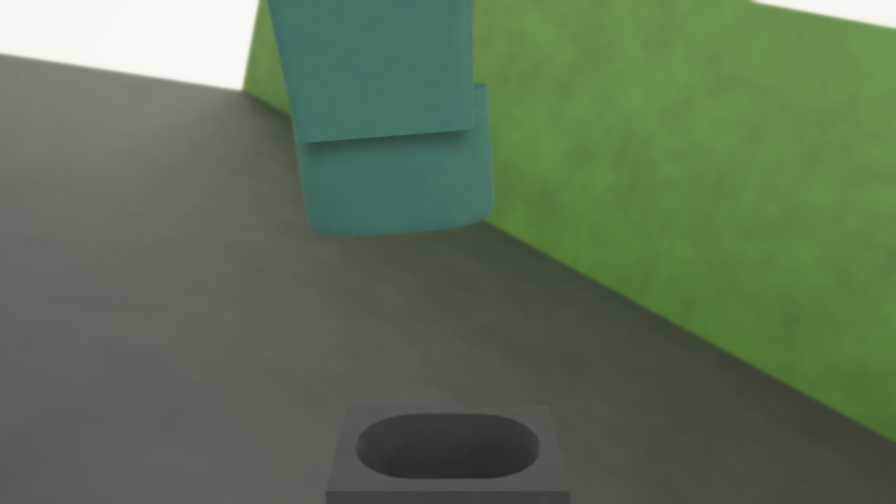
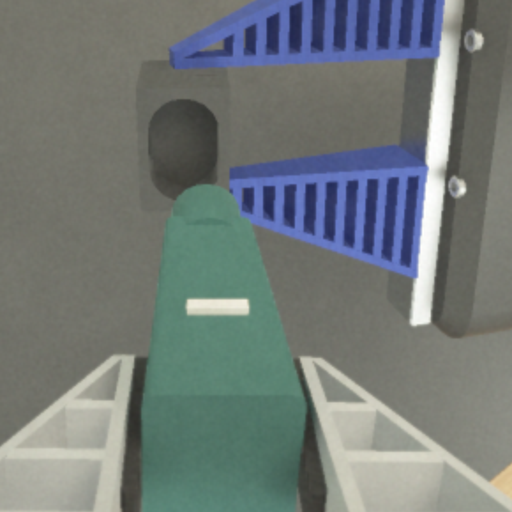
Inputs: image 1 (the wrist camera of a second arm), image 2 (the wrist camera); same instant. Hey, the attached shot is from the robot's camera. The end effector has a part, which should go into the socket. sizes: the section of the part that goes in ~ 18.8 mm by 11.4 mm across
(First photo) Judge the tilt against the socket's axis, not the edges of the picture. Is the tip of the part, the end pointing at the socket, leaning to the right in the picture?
Yes

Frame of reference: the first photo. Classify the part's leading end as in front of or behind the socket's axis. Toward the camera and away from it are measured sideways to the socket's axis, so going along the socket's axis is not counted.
In front

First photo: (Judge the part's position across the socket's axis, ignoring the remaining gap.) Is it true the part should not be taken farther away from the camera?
No

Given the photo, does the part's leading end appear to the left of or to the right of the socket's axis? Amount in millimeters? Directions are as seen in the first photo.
Left, 4.8 mm

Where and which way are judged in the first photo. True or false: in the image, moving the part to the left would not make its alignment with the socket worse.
False

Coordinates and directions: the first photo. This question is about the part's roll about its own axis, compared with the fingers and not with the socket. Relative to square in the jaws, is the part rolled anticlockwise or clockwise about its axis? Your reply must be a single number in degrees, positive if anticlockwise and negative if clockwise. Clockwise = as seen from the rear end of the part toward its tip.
0

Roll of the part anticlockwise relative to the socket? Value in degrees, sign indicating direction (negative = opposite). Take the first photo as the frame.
-2
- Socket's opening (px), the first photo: (447, 443)
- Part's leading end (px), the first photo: (401, 217)
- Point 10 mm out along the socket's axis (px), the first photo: (447, 365)
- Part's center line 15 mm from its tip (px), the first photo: (385, 64)
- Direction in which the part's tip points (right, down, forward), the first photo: [0.09, 0.95, 0.31]
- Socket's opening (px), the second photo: (184, 151)
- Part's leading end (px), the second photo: (205, 231)
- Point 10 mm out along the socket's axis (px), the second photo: (183, 168)
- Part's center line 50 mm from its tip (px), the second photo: (219, 448)
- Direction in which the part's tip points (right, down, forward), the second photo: [-0.04, -0.45, 0.89]
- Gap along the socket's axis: 28.1 mm
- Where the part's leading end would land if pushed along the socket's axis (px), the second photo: (202, 173)
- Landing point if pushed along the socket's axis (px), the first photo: (406, 461)
